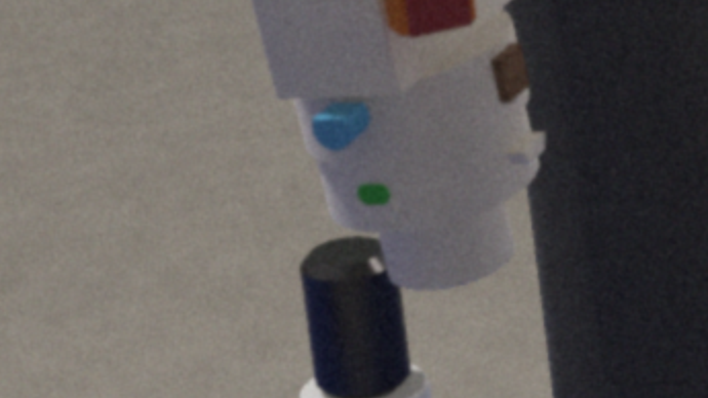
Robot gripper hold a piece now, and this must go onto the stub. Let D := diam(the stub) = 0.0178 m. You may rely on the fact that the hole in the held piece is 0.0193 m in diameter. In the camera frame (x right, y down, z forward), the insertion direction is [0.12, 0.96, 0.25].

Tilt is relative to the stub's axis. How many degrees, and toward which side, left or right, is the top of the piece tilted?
7 degrees, left
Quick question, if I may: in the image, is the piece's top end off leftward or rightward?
It is off 7° leftward.
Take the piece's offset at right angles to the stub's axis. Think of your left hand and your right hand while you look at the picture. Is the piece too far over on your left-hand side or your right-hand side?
It's too far over on the right-hand side.
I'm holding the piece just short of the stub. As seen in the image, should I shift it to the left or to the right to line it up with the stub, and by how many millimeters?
To the left, 18 mm
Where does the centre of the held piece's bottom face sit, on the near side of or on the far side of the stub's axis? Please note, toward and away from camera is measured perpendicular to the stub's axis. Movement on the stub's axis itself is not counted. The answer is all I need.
Near side
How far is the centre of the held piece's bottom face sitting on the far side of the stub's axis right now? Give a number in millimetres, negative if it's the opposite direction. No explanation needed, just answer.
-22
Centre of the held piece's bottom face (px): [452, 261]
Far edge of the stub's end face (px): [345, 237]
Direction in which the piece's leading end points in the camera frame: [0.23, 0.94, 0.26]
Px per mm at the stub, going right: 5.5
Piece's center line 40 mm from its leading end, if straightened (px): [425, 42]
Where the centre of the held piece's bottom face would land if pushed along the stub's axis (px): [455, 284]
